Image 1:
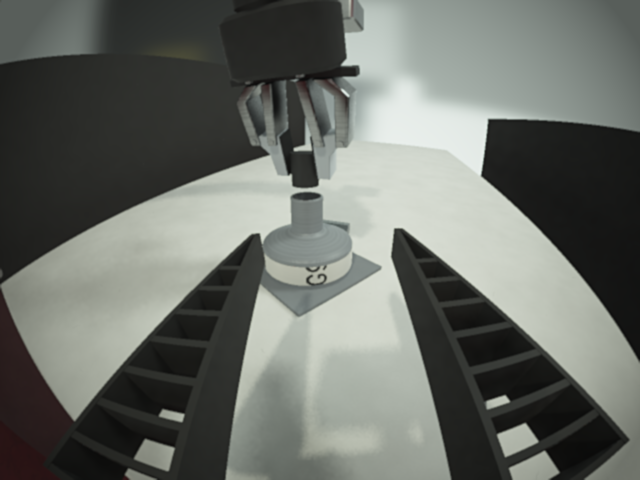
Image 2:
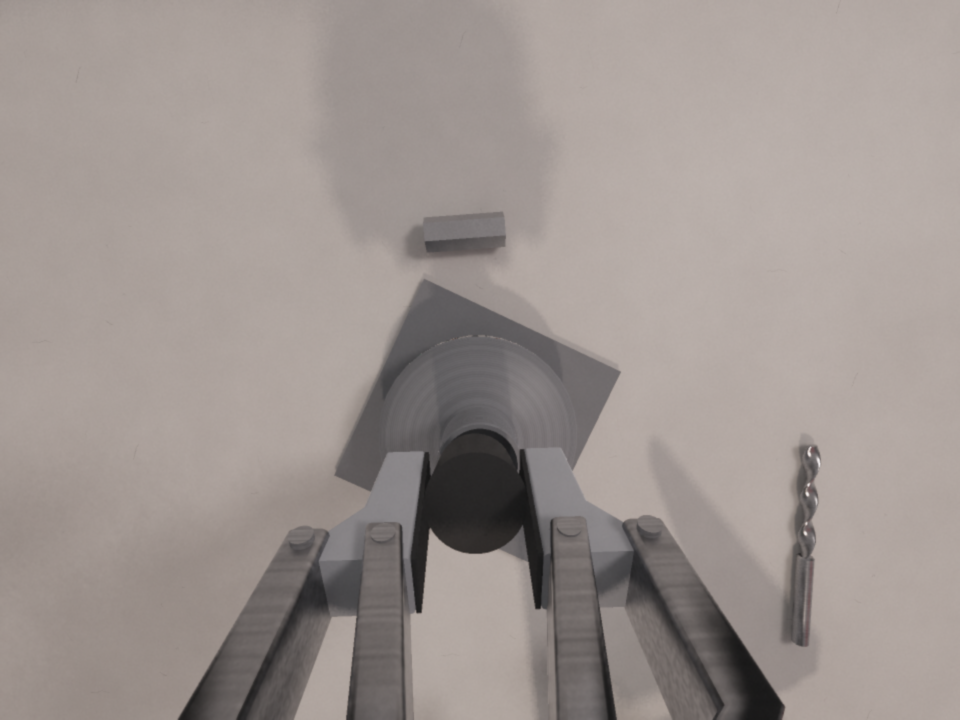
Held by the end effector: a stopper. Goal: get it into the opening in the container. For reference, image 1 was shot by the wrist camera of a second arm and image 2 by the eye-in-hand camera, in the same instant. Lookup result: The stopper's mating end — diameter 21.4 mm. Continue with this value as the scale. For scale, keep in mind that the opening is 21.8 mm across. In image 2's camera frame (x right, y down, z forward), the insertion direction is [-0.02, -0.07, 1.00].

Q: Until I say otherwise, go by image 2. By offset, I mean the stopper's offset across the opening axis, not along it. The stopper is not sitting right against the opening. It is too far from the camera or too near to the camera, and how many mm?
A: Too near to the camera, by 1 mm.
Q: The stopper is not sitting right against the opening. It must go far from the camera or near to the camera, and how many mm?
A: Far from the camera, by 1 mm.
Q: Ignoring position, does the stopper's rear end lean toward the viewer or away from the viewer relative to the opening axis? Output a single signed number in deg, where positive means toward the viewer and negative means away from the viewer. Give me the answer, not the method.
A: 1
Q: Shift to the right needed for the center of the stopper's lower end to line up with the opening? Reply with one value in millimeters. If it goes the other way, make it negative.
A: 1
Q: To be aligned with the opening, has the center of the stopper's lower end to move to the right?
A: Yes
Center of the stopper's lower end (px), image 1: (305, 185)
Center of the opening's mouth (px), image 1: (306, 195)
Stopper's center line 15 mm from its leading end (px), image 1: (305, 165)
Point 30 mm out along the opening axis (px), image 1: (306, 156)
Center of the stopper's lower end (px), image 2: (475, 470)
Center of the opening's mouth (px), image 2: (479, 466)
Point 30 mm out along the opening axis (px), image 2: (482, 505)
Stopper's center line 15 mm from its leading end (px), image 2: (475, 488)
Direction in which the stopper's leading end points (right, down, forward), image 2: [-0.02, -0.06, 1.00]
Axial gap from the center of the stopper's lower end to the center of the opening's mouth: 8 mm
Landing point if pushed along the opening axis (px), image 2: (474, 462)
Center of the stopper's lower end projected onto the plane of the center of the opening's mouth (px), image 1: (305, 195)
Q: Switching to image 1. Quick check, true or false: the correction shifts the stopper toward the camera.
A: True
